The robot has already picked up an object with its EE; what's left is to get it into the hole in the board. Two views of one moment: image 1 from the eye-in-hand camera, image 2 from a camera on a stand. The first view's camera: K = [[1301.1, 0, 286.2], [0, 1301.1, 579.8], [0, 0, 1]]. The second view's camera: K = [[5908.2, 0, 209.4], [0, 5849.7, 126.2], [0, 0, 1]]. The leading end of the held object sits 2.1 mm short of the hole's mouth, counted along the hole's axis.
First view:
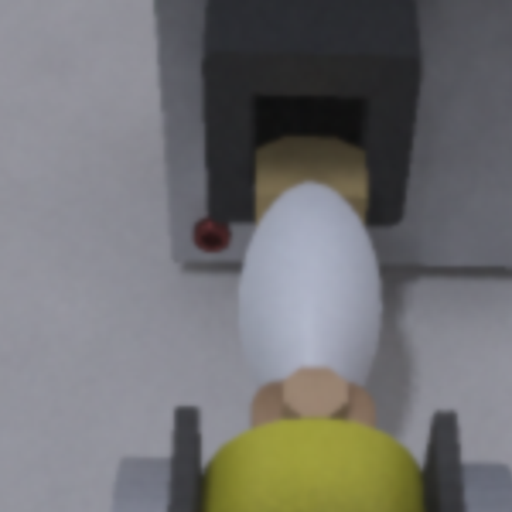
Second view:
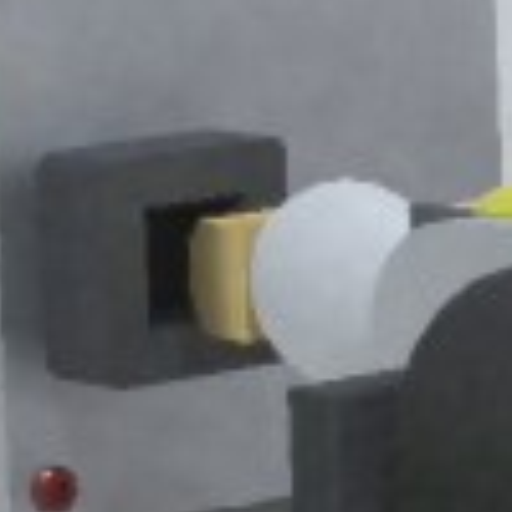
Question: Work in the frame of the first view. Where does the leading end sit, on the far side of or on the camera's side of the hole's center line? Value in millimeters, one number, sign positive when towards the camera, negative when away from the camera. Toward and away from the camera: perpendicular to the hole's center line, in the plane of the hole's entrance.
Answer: 0.0
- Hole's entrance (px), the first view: (308,145)
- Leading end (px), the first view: (308,157)
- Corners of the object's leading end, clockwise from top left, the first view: (284,136), (334,137), (332,177), (283,176)
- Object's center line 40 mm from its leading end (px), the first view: (310,447)
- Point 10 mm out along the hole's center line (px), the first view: (309,208)
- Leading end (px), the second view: (211,264)
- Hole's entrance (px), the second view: (198,262)
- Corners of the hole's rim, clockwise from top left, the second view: (149,212), (242,198), (247,312), (154,327)
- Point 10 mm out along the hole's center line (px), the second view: (261,273)
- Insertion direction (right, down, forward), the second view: [-0.61, -0.08, 0.79]
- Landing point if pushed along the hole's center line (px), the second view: (198,262)
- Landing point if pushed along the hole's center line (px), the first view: (308,145)
